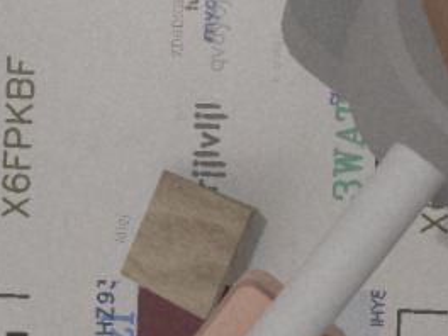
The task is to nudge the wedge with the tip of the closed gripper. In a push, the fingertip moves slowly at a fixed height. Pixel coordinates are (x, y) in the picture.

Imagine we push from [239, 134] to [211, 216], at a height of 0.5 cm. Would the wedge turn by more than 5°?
No
